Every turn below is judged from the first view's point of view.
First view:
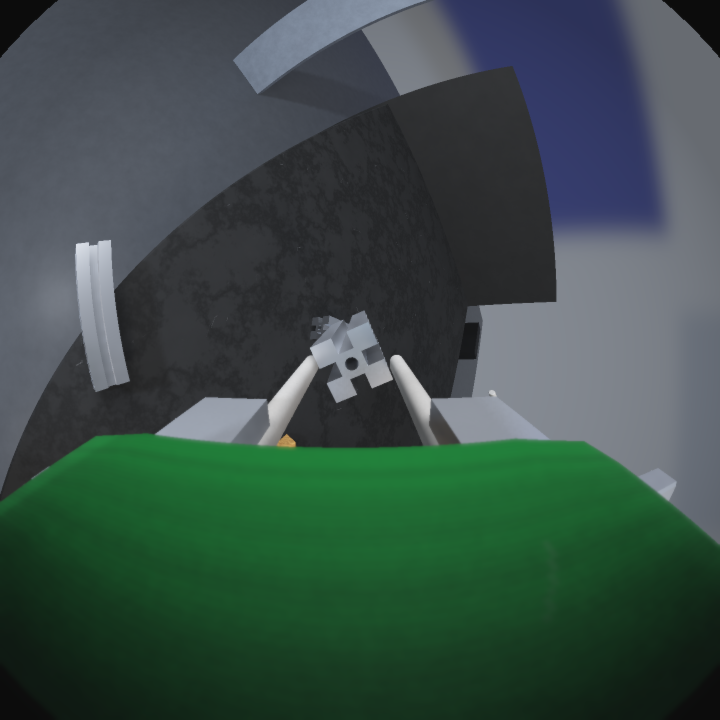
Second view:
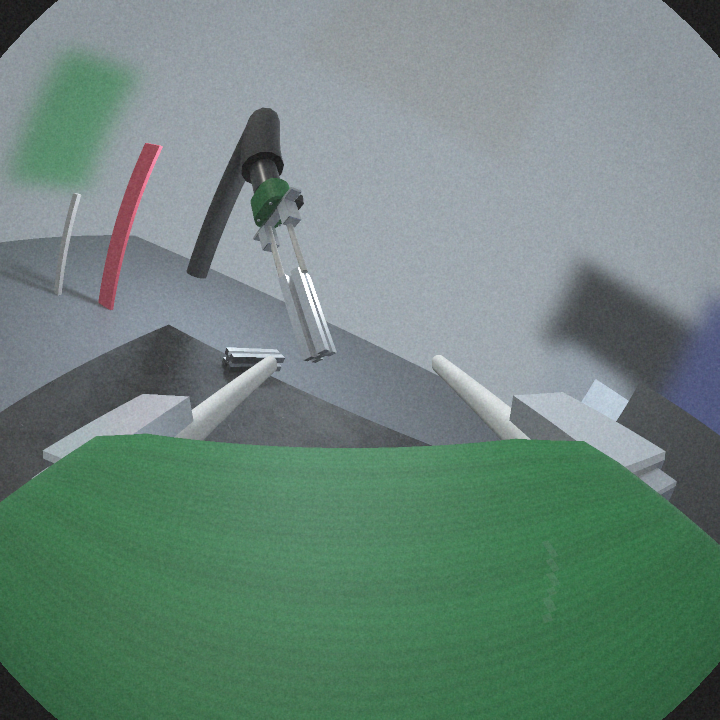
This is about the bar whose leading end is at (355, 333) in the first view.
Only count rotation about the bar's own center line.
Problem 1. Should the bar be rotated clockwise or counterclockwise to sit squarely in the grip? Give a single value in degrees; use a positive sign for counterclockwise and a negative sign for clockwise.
-23
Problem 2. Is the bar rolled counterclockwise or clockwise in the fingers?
Counterclockwise
